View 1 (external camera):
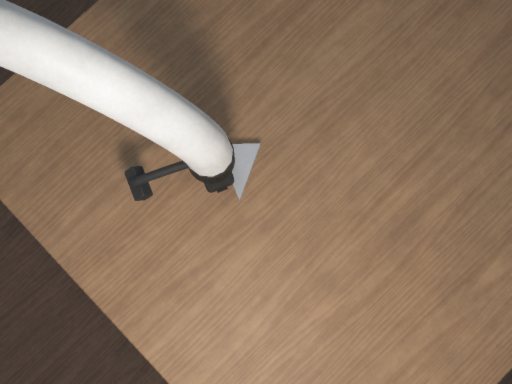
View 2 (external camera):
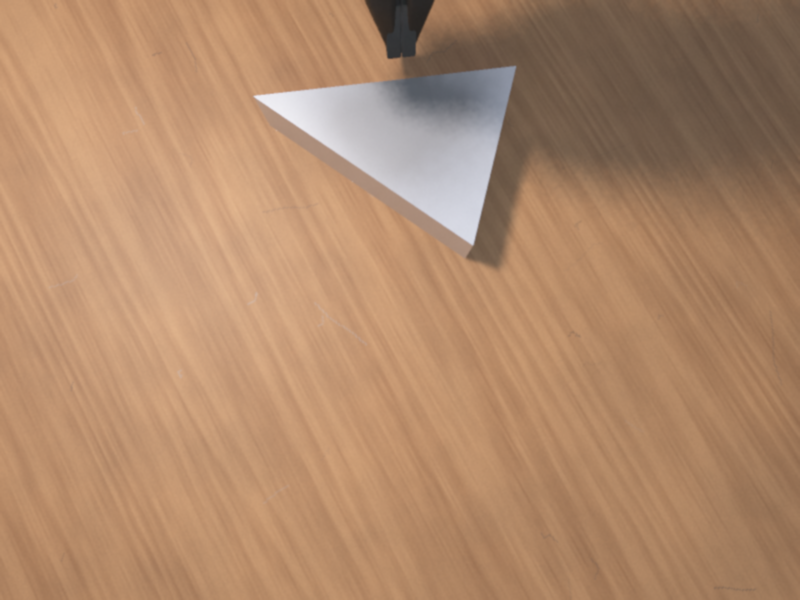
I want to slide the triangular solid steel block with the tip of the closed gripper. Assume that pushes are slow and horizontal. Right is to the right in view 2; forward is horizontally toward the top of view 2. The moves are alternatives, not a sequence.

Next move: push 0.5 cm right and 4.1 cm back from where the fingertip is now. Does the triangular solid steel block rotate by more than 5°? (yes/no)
no

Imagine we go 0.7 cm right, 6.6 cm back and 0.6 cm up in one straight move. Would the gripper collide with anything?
Yes

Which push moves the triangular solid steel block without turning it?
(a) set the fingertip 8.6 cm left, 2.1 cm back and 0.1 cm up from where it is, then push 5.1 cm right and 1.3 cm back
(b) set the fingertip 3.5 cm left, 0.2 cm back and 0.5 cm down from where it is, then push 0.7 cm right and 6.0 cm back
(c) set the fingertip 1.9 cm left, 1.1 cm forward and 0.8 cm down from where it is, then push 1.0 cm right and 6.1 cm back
(a)

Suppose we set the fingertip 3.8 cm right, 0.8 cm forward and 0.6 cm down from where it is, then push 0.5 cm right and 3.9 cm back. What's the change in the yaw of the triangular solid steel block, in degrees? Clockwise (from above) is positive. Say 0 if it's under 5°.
18

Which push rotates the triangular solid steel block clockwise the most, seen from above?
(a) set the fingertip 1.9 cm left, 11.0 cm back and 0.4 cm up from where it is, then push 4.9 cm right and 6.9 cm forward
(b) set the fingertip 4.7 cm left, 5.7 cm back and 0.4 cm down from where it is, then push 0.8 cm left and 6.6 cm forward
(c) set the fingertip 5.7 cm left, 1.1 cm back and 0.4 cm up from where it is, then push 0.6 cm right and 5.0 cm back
(b)

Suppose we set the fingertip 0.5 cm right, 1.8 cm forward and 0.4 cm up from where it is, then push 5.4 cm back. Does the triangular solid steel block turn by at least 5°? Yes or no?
No

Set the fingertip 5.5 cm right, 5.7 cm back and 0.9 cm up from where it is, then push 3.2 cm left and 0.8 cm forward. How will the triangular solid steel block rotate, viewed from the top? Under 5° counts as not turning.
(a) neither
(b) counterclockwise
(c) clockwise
a

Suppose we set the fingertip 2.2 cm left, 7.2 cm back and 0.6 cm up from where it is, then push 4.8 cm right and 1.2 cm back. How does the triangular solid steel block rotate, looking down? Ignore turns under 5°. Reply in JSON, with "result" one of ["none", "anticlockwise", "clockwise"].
{"result": "anticlockwise"}

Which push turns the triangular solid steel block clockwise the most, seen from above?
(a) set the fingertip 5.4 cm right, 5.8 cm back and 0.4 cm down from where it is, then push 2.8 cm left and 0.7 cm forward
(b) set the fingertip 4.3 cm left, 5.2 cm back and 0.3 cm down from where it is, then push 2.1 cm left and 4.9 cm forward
(b)

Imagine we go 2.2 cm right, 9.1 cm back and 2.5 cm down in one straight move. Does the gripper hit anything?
Yes.
